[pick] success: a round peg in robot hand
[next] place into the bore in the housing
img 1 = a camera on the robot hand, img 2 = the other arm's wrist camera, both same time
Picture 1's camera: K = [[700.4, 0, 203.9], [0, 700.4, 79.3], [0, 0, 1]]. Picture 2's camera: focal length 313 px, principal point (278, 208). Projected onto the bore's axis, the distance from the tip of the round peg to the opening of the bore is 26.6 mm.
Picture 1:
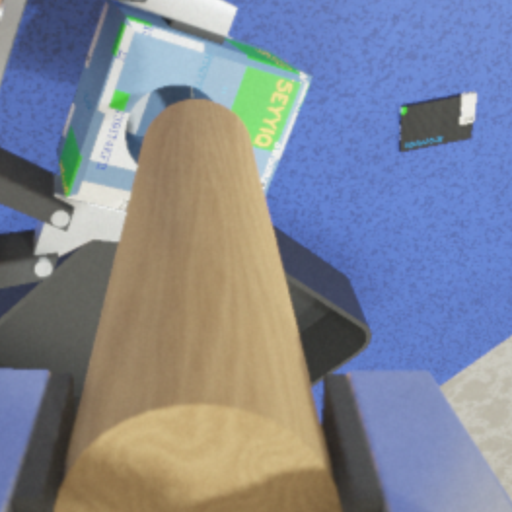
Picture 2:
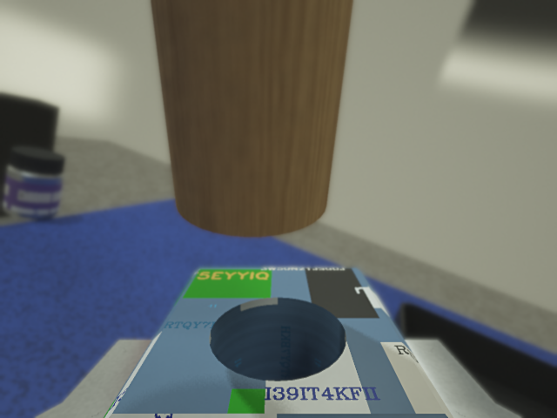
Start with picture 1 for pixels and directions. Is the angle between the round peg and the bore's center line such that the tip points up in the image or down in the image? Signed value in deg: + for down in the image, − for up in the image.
3

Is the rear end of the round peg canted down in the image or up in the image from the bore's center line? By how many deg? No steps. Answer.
up, 3°

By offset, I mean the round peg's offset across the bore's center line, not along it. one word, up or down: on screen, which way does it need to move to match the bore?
down

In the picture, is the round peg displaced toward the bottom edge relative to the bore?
No

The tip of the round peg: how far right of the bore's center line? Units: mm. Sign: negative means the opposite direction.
-1.0

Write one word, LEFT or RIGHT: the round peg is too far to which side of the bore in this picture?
LEFT

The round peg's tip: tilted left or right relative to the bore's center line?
right

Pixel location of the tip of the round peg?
(197, 152)

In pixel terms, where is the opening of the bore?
(174, 132)

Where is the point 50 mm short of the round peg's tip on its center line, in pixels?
(197, 259)

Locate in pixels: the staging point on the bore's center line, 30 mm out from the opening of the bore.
(205, 178)

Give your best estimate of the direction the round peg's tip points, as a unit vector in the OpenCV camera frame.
[-0.01, -0.23, 0.97]

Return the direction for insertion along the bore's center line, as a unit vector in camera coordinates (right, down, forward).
[-0.27, -0.27, 0.93]

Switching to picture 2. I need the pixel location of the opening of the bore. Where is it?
(277, 330)

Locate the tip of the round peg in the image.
(252, 197)

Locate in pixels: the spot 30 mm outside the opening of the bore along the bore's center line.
(277, 174)

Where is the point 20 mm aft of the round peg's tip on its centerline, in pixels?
(253, 64)

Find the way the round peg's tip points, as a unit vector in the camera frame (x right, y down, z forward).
[-0.04, 0.88, 0.47]

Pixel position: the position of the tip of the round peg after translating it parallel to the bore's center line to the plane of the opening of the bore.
(255, 339)

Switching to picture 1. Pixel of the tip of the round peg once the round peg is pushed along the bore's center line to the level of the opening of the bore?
(170, 115)
